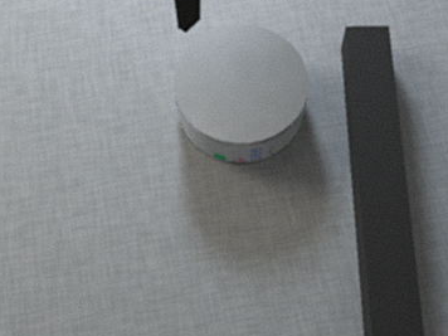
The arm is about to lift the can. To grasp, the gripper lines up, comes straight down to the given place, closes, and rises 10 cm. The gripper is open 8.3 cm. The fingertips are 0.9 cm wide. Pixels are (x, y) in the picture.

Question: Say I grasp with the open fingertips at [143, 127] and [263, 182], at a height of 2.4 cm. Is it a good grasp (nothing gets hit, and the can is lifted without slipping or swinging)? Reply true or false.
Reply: false
